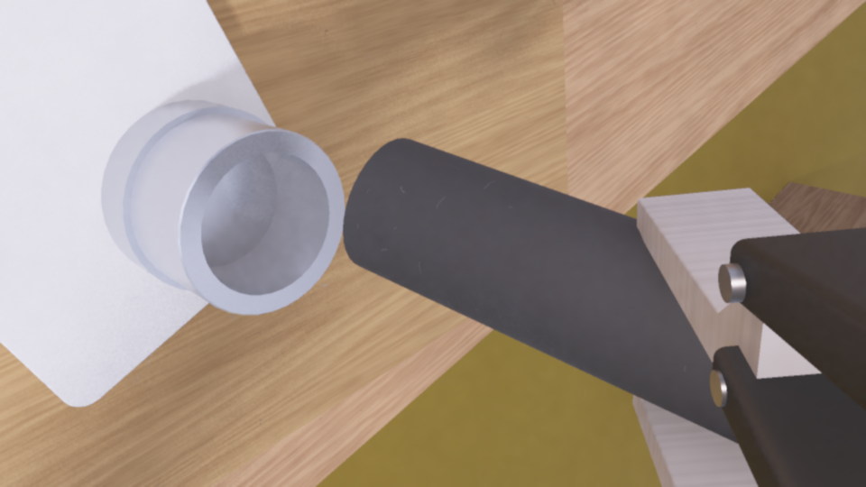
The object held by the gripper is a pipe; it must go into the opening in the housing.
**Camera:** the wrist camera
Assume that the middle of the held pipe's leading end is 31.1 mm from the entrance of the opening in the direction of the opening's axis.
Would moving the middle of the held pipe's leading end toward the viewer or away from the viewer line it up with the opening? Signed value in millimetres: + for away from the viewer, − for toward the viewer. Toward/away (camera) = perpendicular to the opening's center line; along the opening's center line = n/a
-6.7
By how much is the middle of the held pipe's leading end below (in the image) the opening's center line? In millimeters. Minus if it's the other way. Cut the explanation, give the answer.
-15.5
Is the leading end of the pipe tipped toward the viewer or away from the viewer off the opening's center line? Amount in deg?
Toward, 15.2°
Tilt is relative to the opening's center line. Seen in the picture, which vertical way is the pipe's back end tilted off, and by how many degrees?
Down, 1.8°
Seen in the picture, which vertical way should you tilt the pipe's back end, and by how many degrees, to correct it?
Up, 1.8°
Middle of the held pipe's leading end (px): [387, 204]
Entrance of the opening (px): [269, 225]
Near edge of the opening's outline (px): [207, 203]
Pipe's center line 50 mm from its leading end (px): [579, 282]
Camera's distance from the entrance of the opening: 19.6 cm
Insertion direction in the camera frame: [-0.69, -0.26, 0.67]
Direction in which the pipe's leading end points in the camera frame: [-0.82, -0.35, 0.46]
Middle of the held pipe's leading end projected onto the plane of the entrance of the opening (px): [311, 177]
